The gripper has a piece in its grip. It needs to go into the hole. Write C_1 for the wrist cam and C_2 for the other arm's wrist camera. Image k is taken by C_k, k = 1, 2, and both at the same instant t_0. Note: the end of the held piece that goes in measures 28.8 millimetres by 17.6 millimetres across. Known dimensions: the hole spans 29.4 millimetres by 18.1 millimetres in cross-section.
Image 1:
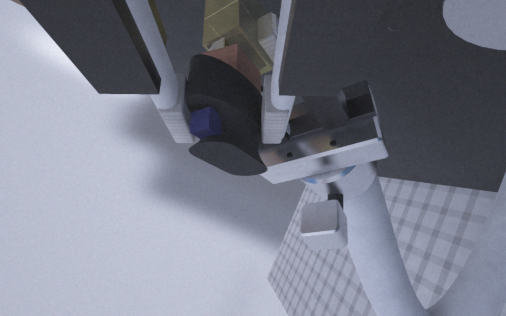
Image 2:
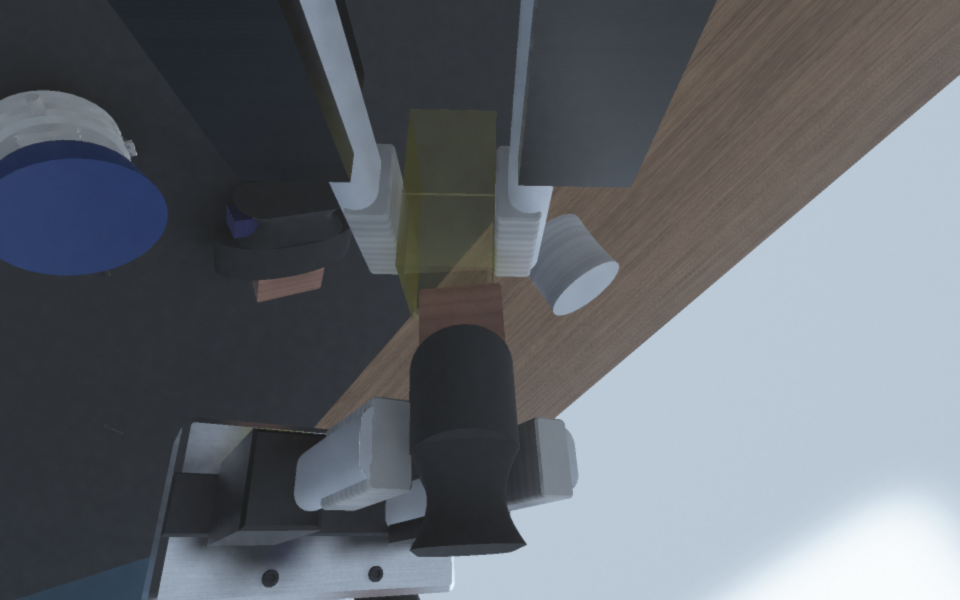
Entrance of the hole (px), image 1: [239, 58]
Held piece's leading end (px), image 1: [234, 63]
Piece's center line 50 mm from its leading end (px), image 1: [231, 158]
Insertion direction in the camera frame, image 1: [-0.03, -0.90, 0.44]
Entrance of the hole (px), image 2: [448, 296]
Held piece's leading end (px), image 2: [458, 311]
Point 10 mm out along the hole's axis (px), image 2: [446, 336]
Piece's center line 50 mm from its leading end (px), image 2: [466, 542]
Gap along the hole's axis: 3.2 mm
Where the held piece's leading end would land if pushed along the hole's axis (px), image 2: [459, 298]
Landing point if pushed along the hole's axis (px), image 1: [234, 58]
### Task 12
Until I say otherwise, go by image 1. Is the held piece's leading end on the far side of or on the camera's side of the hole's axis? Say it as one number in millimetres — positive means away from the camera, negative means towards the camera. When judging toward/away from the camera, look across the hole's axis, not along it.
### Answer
0.5
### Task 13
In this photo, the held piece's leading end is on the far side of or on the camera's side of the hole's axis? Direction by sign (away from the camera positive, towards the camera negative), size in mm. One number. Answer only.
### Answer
0.5
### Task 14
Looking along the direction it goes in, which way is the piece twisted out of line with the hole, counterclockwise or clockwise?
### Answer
It's twisted 3.0° clockwise out of line.
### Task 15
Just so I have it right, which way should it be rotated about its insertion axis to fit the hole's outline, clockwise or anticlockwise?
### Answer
Anticlockwise
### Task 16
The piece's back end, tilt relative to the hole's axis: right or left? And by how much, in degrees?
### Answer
Left, 1.3°
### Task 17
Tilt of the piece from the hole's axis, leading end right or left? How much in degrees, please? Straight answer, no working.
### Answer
Right, 1.3°
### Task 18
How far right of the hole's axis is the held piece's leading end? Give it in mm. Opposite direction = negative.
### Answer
-2.6
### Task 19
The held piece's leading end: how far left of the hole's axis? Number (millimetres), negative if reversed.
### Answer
2.6
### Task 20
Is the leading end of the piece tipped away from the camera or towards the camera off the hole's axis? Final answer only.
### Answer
Towards
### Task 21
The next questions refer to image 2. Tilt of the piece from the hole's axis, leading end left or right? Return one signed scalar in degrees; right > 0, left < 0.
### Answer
-3.8
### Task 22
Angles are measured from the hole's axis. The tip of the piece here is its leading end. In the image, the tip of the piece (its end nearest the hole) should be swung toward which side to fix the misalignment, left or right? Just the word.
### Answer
right
